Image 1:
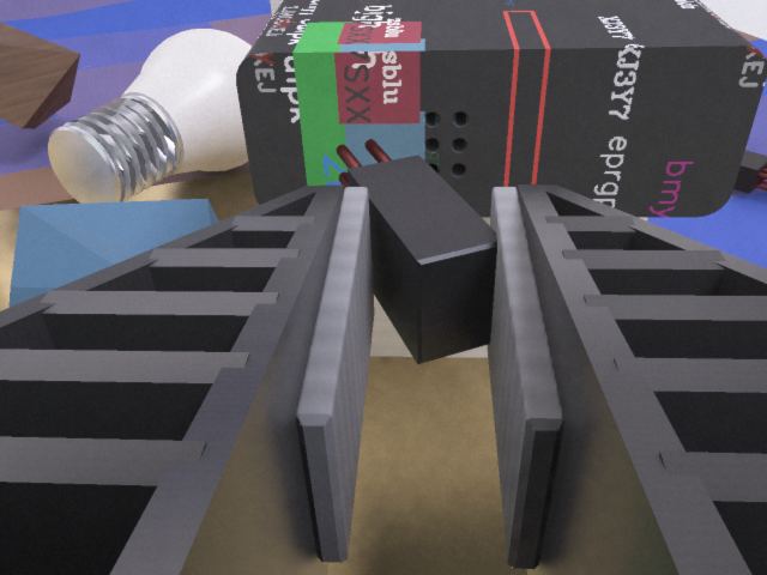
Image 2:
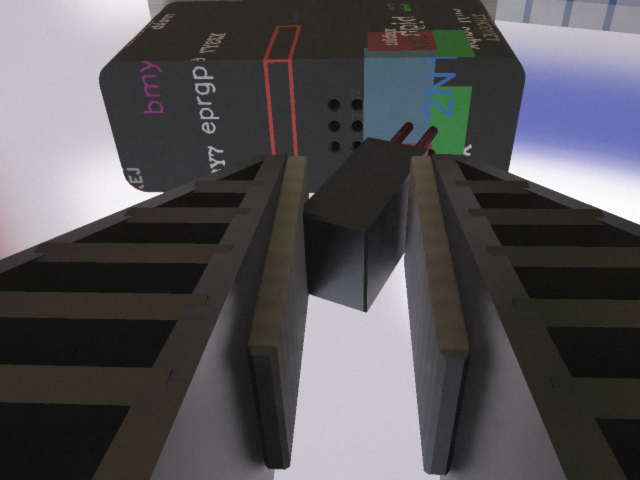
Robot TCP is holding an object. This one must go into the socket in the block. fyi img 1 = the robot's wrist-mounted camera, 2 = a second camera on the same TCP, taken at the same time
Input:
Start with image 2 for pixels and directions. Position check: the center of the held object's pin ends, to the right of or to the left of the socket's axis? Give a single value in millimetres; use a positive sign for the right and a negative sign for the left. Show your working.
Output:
Leading end at (419, 151), socket at (346, 126)
Gap along the axis ≈ 8.1 mm
Pushed straight in, it lands at (415, 126)
Its miss has a component of 68.9 px to the right
Scale that way ≈ 6.54 px/mm
Offset = 68.9 / 6.54 = 10.5 mm
=> +10.5
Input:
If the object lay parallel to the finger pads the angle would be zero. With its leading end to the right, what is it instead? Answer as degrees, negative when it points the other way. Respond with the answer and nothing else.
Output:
+24
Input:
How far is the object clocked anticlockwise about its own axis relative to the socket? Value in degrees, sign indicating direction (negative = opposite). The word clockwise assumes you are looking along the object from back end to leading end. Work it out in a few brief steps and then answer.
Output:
Across its leading end, its midline runs from (404, 148) to (434, 154)
Matched to the socket, that would run from (404, 148) to (434, 154)
So it's rolled about 0°
=> 0
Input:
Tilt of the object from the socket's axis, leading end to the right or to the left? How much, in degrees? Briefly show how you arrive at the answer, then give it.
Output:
Leading end at (419, 151)
20 mm back along its center line: (362, 225)
If it were straight, that would be at (433, 233)
The difference has a component of 70.2 px to the left
At about 8.71 px/mm, that's 70.2 / 8.71 = 8.1 mm
Its back end leans asin(8.1 / 20) = 24° that way, so its leading end points to the right
=> 24° right
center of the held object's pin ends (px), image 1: (357, 174)
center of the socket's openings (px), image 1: (445, 145)
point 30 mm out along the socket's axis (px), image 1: (450, 283)
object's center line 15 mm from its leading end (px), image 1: (404, 235)
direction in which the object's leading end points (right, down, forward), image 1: [-0.35, -0.54, 0.77]
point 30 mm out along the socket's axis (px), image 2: (340, 242)
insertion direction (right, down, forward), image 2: [0.06, -0.59, 0.80]
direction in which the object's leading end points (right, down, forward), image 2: [0.46, -0.54, 0.70]
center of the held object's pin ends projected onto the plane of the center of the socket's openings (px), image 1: (363, 145)
